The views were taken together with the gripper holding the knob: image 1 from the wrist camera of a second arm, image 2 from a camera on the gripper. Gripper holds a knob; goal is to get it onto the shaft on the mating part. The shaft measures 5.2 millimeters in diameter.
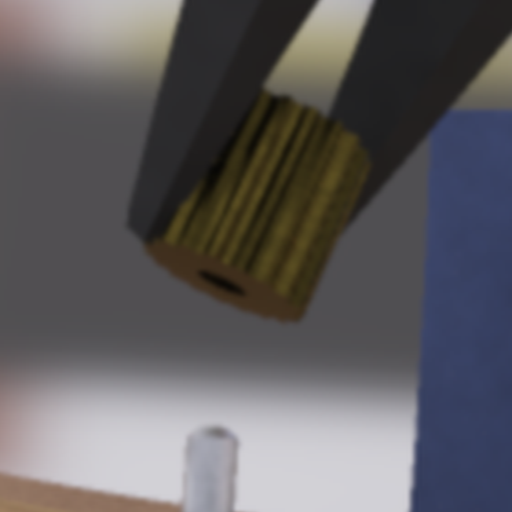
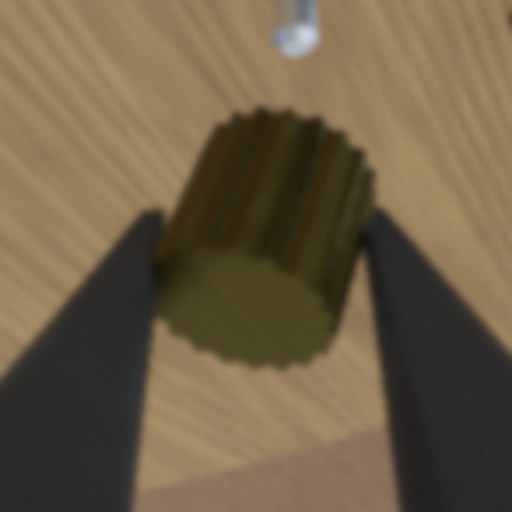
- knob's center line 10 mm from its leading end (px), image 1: (261, 199)
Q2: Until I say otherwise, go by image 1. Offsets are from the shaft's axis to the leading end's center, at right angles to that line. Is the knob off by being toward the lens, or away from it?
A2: Away from the lens, 1.5 mm.
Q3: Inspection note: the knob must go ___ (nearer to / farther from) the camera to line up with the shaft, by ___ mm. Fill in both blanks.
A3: Nearer to, 1.5 mm
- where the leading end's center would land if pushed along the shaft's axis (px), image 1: (212, 427)
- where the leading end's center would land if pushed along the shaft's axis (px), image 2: (286, 55)
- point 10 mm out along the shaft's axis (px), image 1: (220, 327)
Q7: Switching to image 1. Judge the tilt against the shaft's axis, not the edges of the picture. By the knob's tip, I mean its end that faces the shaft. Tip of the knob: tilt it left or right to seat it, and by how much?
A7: Right by 21°
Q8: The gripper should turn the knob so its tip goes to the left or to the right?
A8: So the tip goes to the right.
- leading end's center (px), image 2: (289, 172)
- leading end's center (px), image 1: (221, 283)
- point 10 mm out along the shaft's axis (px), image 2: (298, 126)
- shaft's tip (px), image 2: (295, 48)
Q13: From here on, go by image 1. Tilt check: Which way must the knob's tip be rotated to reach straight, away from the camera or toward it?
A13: The tip must be rotated 3° away from the camera.
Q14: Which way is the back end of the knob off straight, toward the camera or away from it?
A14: Away from the camera, by 3°.
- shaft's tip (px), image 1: (213, 427)
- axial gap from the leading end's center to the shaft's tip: 14.8 mm
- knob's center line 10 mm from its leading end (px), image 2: (262, 246)
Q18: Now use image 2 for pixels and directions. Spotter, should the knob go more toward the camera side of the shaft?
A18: Yes
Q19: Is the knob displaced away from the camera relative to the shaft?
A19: Yes
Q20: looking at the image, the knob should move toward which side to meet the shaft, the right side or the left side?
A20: the right side
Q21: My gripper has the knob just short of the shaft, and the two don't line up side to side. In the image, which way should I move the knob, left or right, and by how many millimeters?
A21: Right, 1.0 mm
